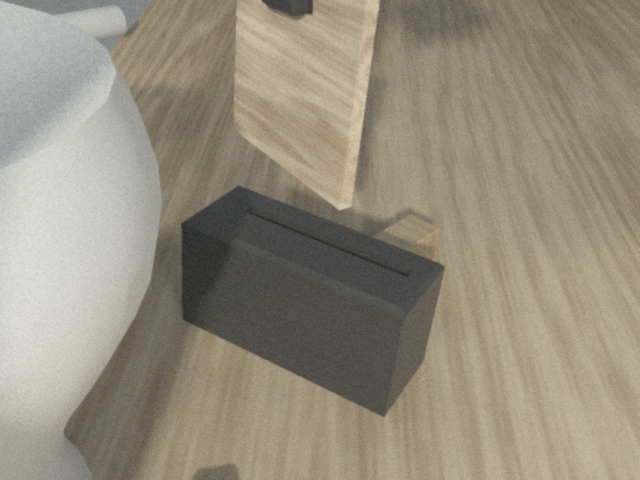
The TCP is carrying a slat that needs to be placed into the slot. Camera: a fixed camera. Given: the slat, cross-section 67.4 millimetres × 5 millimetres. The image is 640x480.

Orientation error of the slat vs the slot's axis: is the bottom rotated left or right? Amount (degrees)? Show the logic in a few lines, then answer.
Bottom at [287, 165]
50 mm back along its center line: [298, 27]
If it were straight, that would be at [298, 27]
The difference has a component of 0.0 px right
At about 3.11 px/mm, that's 0.0 / 3.11 = 0.0 mm
Its top leans asin(0.0 / 50) = 0° that way
Answer: 0°
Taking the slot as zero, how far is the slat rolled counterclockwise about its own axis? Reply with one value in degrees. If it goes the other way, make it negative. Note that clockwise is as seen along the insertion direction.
-23
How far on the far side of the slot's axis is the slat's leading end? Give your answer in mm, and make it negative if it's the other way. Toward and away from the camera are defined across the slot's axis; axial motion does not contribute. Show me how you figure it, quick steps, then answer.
Bottom at [287, 165], slot at [325, 239]
Gap along the axis ≈ 21.7 mm
Pushed straight in, it lands at [283, 216]
Its miss has a component of 18.7 px away from the camera
Scale that way ≈ 1.46 px/mm
Offset = 18.7 / 1.46 = 12.8 mm
Answer: 12.8
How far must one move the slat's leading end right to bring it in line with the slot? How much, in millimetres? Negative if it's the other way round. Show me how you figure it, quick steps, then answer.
Bottom at [287, 165], slot at [325, 239]
Gap along the axis ≈ 21.7 mm
Pushed straight in, it lands at [283, 216]
Its miss has a component of 44.1 px left
Scale that way ≈ 2.71 px/mm
Offset = 44.1 / 2.71 = 16.3 mm
Answer: 16.3
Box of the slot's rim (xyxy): [244, 205, 413, 277]
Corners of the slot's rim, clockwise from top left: [244, 211], [252, 205], [413, 269], [407, 277]
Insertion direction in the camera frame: [-0.10, 0.83, 0.56]
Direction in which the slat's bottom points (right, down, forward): [-0.10, 0.83, 0.56]
